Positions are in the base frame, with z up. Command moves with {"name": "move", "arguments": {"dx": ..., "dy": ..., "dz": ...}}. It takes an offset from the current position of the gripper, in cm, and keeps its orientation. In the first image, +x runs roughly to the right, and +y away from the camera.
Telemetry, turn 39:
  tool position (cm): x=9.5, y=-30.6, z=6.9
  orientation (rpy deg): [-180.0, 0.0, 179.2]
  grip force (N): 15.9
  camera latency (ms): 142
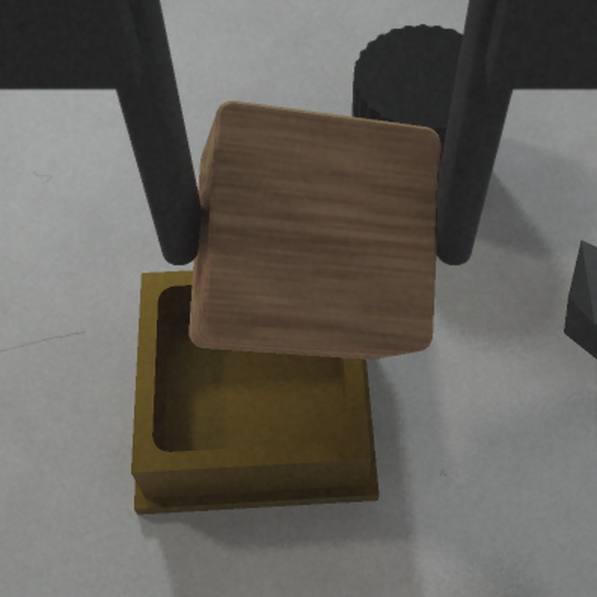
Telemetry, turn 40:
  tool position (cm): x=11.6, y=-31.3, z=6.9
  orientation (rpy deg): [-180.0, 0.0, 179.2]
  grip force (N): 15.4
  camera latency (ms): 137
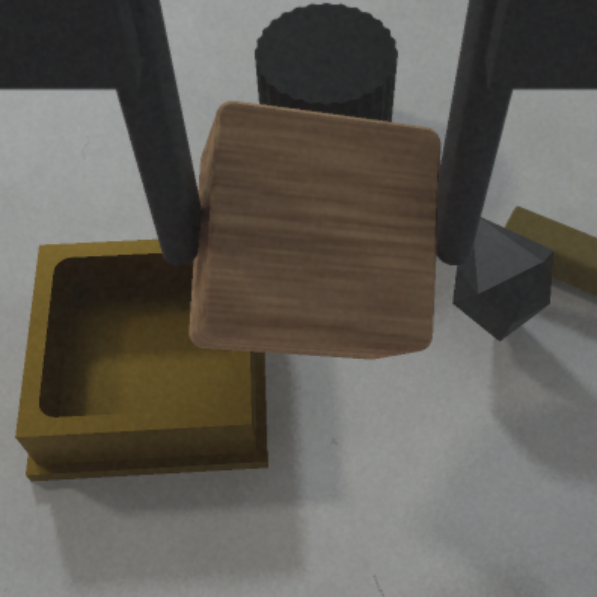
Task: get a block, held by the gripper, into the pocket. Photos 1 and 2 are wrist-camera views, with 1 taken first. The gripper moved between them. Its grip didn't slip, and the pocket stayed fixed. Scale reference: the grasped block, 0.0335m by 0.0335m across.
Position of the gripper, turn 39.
x=9.5, y=-30.6, z=6.9
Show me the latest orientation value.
[-180.0, 0.0, 179.2]
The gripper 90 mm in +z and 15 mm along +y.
{"name": "move", "arguments": {"dx": 0.0, "dy": 1.5, "dz": 9.0}}
